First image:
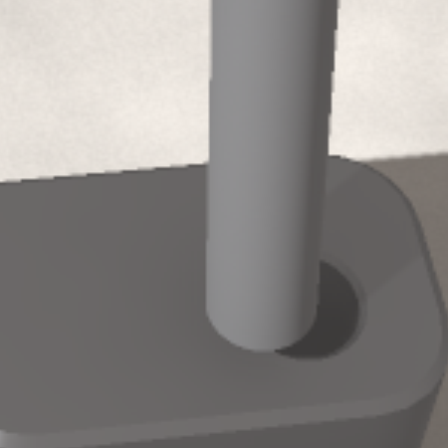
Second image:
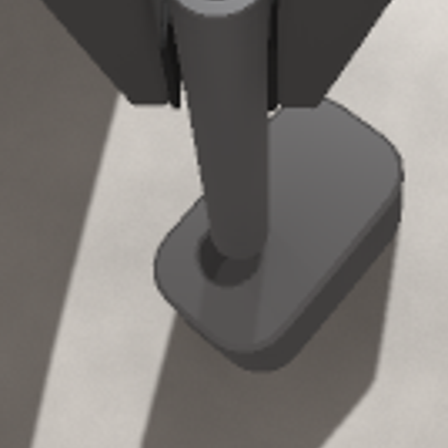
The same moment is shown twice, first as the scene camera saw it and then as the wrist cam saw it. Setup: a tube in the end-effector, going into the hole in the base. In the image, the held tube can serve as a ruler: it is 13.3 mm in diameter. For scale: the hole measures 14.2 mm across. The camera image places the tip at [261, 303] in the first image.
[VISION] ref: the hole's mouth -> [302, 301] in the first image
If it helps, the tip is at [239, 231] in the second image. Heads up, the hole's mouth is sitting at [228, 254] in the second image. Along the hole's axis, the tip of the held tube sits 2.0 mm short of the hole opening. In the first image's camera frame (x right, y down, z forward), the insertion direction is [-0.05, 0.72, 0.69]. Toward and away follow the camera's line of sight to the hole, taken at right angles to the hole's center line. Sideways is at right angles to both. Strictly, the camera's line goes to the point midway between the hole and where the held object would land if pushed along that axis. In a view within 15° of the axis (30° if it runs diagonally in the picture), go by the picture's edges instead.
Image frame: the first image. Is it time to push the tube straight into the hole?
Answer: No. Tilt the tube's top 6° right and 2° towards the camera, pivoting on its tip. Shift the tube 4.7 mm right and 3.0 mm away from the camera. Then push it straight in.

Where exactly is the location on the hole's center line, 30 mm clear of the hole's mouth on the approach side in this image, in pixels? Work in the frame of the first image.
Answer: [336, 157]

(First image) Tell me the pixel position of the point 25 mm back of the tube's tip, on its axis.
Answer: [267, 171]

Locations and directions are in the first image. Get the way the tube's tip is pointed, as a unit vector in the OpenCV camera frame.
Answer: [0.03, 0.76, 0.65]

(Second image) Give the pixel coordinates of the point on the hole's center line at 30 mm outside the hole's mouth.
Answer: [207, 216]

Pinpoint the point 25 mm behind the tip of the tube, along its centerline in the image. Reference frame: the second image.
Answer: [236, 197]

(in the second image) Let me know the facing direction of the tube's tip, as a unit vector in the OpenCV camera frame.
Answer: [-0.01, 0.49, 0.87]

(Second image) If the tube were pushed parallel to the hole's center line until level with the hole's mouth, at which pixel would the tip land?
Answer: [240, 234]

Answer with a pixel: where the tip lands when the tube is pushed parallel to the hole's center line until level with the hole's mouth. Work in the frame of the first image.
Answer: [259, 312]
